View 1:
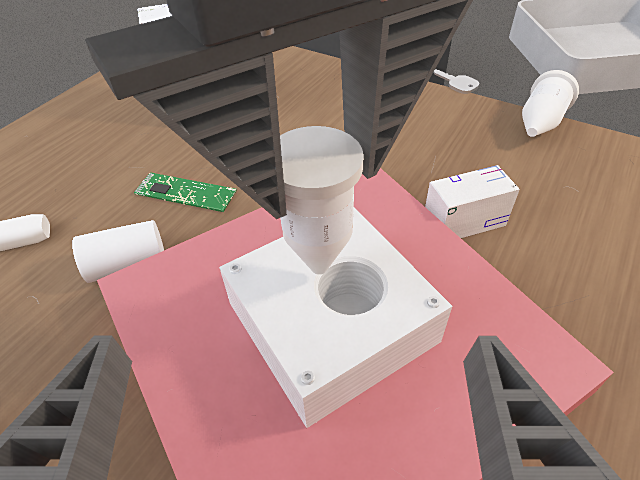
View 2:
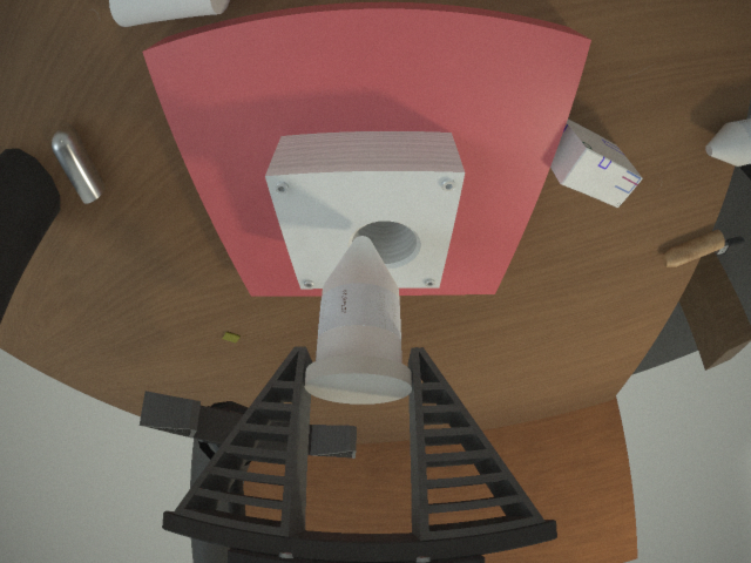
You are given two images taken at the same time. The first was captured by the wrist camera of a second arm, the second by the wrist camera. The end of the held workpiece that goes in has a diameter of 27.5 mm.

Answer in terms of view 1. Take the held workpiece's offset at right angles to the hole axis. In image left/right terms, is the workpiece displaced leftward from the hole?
Yes

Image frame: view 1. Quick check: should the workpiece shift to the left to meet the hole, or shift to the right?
It should shift to the right.

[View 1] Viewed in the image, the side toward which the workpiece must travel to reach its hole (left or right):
Right

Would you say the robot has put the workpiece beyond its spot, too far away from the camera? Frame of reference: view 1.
Yes

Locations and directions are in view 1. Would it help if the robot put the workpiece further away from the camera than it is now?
No

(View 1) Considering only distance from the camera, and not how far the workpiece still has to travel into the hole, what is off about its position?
It is too far from the camera
